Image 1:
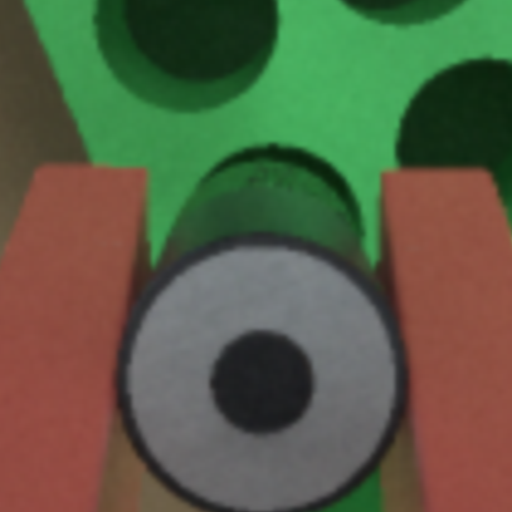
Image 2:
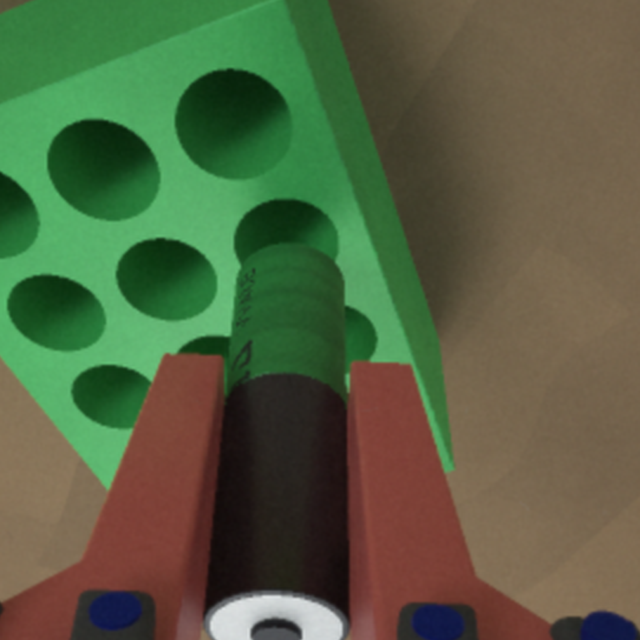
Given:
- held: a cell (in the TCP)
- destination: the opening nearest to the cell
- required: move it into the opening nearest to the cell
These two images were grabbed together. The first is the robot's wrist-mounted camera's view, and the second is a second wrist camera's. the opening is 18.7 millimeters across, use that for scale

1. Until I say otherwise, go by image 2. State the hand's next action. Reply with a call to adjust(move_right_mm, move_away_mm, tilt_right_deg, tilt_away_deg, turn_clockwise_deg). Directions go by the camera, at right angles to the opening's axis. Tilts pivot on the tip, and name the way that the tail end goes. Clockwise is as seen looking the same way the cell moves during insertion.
adjust(-1.0, 0.2, 0, -3, 0)
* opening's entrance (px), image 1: (273, 235)
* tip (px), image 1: (263, 256)
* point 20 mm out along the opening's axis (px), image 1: (275, 269)
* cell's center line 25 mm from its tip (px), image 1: (263, 291)
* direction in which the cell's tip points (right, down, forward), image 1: [-0.04, -0.10, 0.99]
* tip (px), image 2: (290, 286)
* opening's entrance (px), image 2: (286, 245)
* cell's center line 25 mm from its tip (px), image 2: (285, 394)
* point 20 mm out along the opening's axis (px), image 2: (282, 317)
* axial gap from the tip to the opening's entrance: 11.9 mm
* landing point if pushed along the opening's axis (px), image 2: (292, 244)
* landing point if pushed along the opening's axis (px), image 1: (263, 236)
